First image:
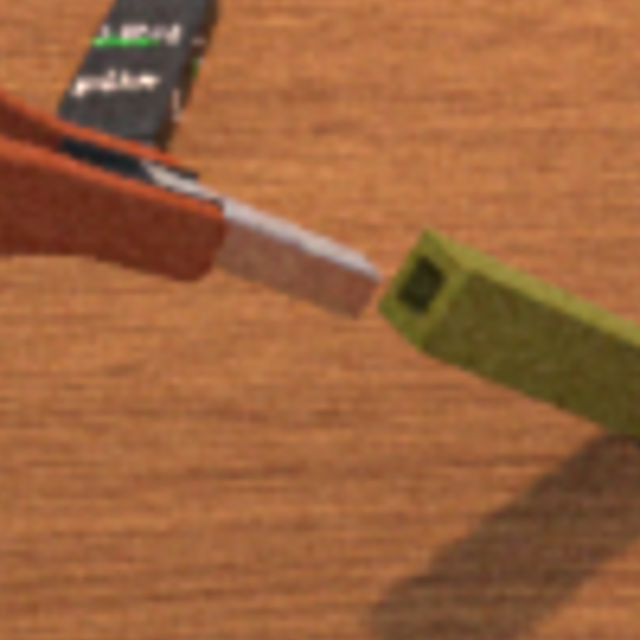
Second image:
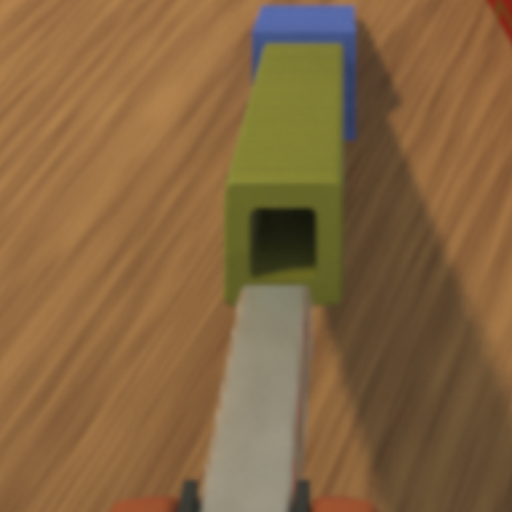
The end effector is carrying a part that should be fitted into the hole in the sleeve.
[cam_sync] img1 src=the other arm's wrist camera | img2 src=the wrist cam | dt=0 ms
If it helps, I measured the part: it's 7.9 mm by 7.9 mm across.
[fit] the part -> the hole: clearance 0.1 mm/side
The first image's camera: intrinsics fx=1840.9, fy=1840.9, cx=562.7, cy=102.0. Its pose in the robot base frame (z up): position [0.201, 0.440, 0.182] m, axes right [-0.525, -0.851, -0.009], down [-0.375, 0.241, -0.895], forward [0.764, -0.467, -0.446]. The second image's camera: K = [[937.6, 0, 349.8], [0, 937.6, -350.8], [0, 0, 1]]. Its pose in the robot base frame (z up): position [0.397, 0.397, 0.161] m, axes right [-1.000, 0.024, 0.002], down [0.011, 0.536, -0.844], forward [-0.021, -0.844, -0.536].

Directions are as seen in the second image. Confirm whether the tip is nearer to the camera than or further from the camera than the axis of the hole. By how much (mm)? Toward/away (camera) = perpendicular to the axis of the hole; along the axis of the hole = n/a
Further, 3.6 mm
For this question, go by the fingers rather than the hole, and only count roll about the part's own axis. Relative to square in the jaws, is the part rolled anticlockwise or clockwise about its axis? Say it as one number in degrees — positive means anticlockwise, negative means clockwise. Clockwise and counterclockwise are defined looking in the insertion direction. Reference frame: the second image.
0.0
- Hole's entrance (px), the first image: (420, 288)
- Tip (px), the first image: (357, 287)
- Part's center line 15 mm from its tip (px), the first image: (273, 253)
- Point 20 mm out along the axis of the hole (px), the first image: (314, 242)
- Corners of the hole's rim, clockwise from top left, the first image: (423, 251), (448, 277), (418, 325), (393, 298)
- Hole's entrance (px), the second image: (283, 243)
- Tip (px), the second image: (275, 323)
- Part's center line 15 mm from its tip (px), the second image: (262, 421)
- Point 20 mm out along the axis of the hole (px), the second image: (269, 348)
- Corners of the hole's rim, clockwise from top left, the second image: (249, 207), (317, 207), (316, 279), (248, 279)
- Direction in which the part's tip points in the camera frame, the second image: [0.00, 0.10, 1.00]
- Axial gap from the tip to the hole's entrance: 9.5 mm
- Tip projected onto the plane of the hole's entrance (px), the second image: (281, 275)
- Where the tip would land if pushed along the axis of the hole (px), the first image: (407, 308)
